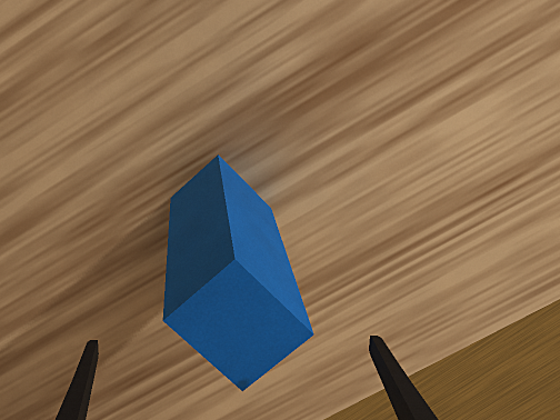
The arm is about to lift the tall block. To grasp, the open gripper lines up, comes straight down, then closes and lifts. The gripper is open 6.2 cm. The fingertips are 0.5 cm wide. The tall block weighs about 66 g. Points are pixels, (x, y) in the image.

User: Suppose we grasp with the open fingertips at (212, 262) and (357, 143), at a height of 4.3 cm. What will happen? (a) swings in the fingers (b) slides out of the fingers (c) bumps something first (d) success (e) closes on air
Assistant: c
